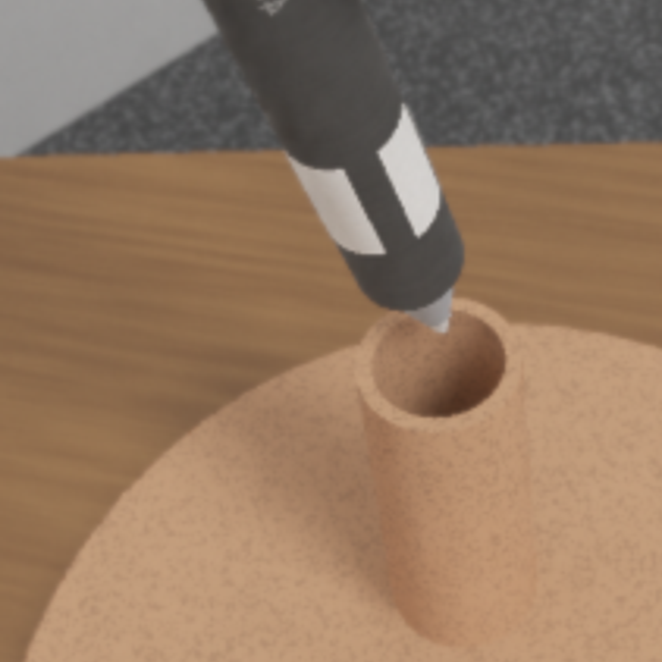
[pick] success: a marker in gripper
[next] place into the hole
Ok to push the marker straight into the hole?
Not yet. Swing the marker's top 9 degrees right and 13 degrees farther from the camera, pivoting on its lower end. Shift the marker 3.3 mm closer to the camera. Then slide it straight in.
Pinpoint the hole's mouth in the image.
(438, 361)
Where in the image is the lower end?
(442, 328)
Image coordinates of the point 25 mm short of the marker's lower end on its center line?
(394, 228)
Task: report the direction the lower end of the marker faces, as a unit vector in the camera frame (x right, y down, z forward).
[0.22, 0.60, 0.76]
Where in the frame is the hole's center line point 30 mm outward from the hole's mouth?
(417, 185)
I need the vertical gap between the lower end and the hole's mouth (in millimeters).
2.1
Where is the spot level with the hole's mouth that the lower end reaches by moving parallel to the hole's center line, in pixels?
(443, 339)
